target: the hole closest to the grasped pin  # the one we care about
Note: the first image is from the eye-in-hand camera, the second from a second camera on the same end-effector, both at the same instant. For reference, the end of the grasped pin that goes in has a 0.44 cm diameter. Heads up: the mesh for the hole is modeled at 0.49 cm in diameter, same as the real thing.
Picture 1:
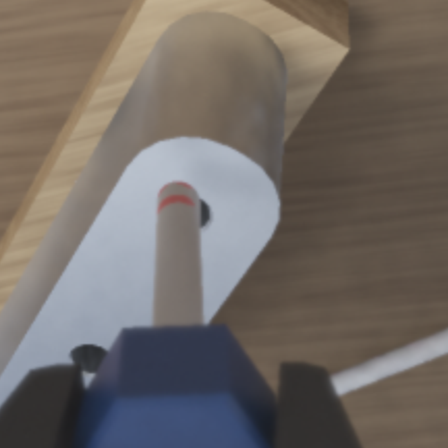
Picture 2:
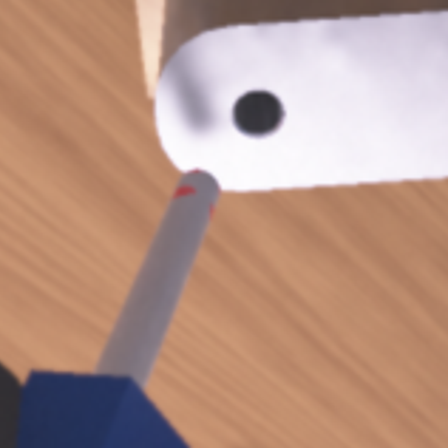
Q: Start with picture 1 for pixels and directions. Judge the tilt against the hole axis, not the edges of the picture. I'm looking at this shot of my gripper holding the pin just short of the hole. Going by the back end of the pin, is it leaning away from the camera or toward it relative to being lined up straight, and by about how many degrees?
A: Toward the camera, 11°
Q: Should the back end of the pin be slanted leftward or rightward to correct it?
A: It should be slanted leftward.
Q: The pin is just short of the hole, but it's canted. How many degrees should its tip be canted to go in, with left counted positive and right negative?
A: -4°
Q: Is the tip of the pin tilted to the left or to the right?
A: The tip is tilted to the left.
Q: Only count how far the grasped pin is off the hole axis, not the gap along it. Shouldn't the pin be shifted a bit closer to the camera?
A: No
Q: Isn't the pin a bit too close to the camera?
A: Yes
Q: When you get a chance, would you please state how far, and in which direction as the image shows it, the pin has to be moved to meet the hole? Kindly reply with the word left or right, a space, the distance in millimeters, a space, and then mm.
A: right 1.3 mm
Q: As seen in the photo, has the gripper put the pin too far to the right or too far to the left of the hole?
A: It has put it too far to the left.
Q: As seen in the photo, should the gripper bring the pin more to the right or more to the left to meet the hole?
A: It should bring it more to the right.
